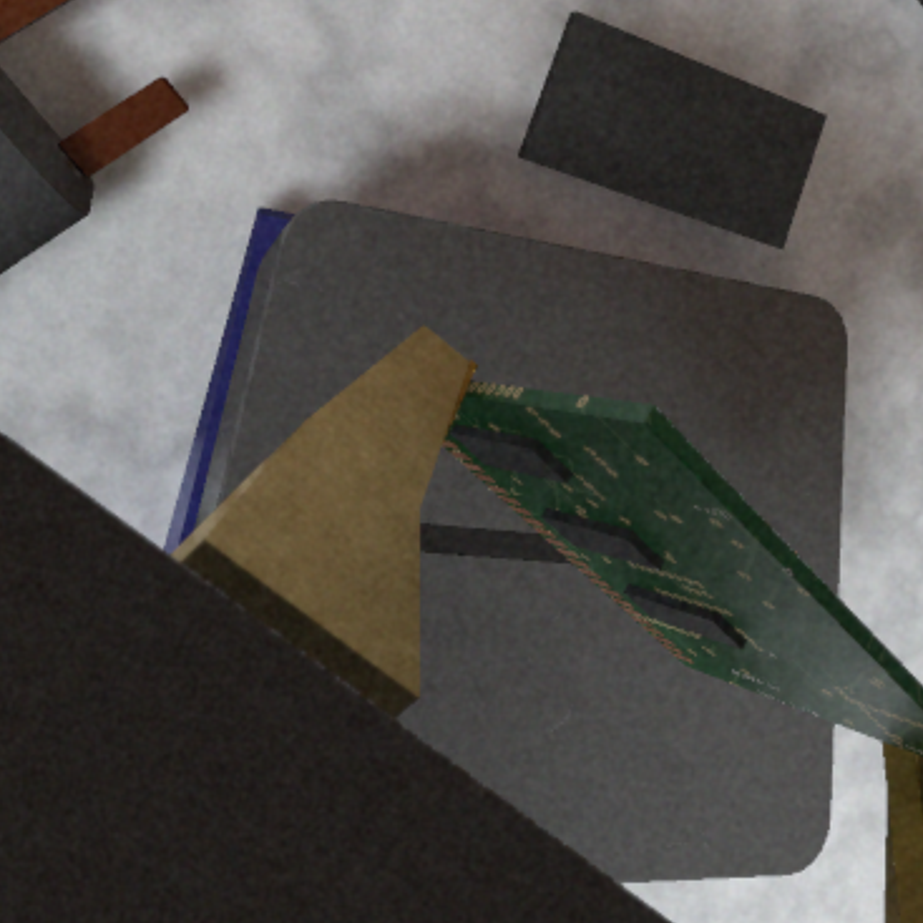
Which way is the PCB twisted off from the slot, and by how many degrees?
Clockwise, 29°
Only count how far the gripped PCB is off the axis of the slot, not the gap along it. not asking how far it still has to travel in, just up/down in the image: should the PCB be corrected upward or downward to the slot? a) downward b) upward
a
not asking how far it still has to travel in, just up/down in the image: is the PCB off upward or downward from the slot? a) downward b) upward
b
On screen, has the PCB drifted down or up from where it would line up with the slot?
Up
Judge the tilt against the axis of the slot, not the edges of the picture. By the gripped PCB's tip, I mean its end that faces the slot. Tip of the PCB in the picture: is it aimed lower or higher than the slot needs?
higher
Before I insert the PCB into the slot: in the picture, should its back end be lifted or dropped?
Lifted
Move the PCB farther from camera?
Yes
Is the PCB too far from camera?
No
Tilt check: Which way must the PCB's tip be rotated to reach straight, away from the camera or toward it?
The tip must be rotated 15° away from the camera.
